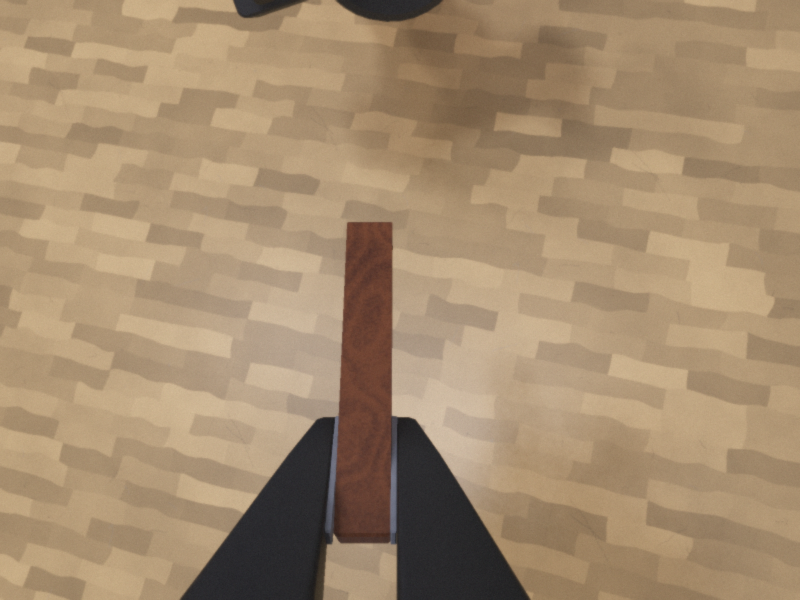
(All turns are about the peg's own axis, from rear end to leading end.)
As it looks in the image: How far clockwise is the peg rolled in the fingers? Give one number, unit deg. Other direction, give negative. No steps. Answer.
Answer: 0
